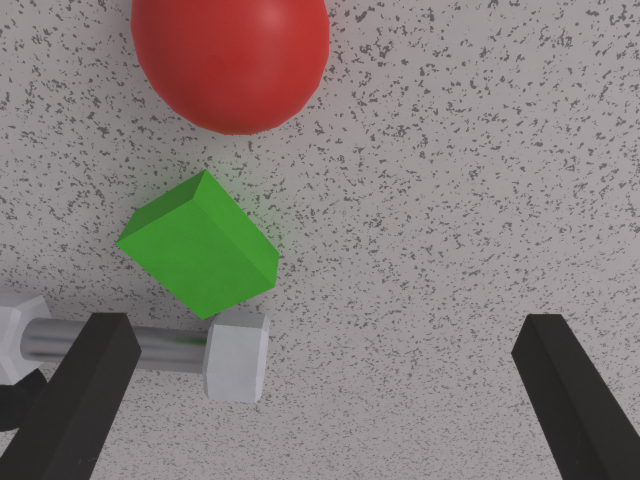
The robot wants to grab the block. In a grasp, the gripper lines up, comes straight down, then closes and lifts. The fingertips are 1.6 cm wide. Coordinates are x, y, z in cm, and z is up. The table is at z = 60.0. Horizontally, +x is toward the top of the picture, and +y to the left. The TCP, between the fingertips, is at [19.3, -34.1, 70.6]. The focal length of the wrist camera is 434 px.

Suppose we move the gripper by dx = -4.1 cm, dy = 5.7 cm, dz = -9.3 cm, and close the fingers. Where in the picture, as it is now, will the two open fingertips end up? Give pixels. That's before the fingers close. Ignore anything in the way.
[107, 238] and [312, 239]

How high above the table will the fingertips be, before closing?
1.3 cm

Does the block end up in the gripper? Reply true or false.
true

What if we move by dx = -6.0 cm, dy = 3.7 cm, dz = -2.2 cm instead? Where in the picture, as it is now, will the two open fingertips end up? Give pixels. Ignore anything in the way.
[101, 389] and [359, 390]

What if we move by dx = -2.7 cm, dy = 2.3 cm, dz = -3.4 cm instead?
[122, 308] and [400, 309]

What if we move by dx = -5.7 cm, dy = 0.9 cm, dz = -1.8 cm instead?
[166, 394] and [434, 395]
